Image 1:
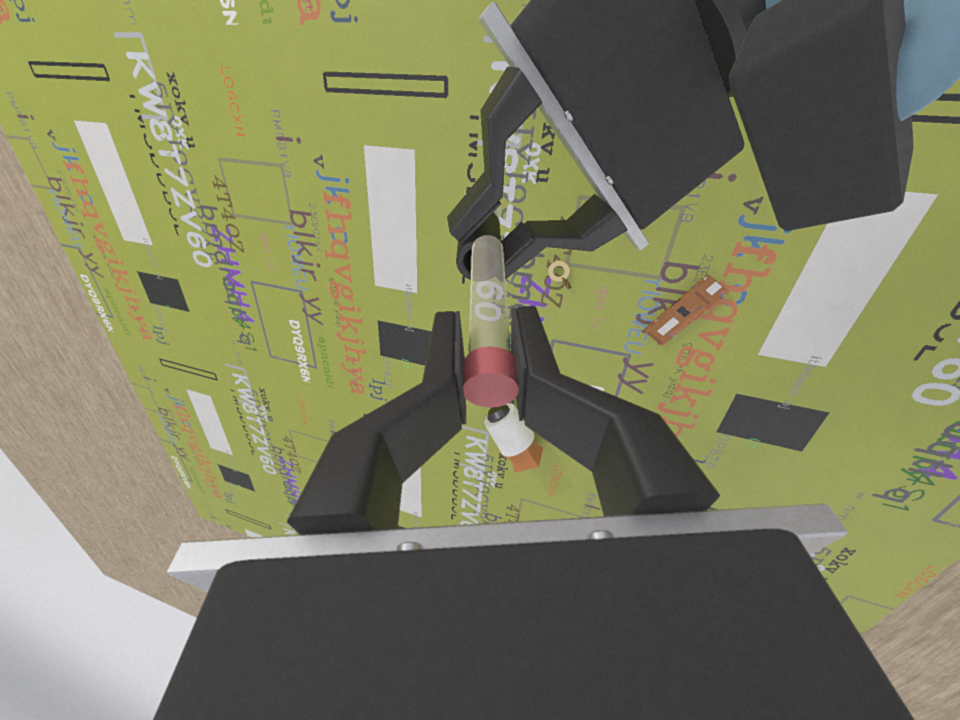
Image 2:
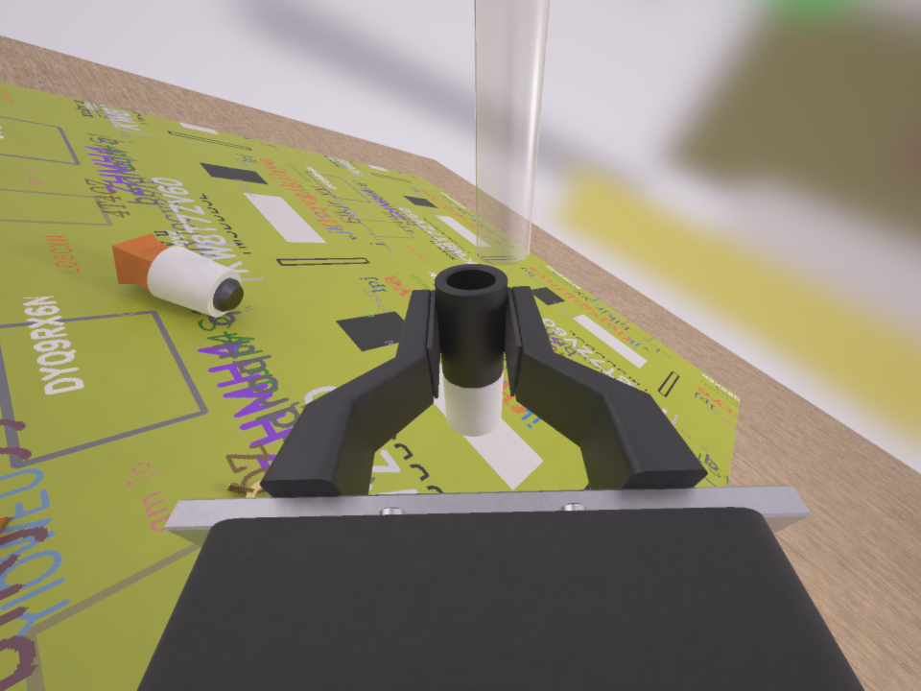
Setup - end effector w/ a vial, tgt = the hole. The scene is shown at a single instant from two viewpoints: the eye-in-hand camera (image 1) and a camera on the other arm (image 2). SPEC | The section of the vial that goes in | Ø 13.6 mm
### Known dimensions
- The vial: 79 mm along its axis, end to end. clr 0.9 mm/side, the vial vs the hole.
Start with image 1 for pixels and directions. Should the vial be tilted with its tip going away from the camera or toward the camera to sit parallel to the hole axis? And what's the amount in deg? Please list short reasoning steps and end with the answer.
If it were straight, the vial would be seen about 30° from end-on
It's seen about 30° from end-on
Its tail end leans 30 - 30 = 0°
Answer: 0°
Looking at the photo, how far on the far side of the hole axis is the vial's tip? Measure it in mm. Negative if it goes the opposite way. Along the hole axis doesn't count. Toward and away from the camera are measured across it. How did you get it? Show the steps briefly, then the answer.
Image 1: tip at (487, 248), hole at (479, 262)
Image 2: tip at (502, 256), hole at (470, 277)
Let g be the gap along the axis, d the offset away from image 1's camera, and s the offset to the right in image 1
s ≈ 3.8 mm
In image 1 it looks -6.0 mm out along the axis: 0.53 g + 0.85 d - 0.02 s = -6.0
In image 2 it looks 5.4 mm out along the axis: 0.91 g + 0.28 d - 0.32 s = 5.4
Solving: g = 11.6 mm, d = -14.2 mm
Answer: -14.2
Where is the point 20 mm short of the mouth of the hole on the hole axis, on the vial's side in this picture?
(479, 287)
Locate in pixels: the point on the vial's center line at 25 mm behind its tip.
(488, 282)
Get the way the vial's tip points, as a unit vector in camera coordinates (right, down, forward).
[0.00, -0.74, 0.68]
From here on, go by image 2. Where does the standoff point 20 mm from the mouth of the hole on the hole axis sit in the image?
(469, 211)
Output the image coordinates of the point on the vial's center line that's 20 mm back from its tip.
(505, 171)
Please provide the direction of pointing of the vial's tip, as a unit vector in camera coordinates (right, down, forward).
[0.04, 0.81, 0.59]
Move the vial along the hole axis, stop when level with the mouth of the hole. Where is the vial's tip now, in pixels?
(500, 295)
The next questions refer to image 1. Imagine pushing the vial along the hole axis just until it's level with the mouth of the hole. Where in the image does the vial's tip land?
(487, 235)
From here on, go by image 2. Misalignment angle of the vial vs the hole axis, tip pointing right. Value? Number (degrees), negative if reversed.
0
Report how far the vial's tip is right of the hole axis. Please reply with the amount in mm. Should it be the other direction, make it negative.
8.9
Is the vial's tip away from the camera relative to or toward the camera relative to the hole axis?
Toward
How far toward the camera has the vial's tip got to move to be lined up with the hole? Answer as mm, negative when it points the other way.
-12.0
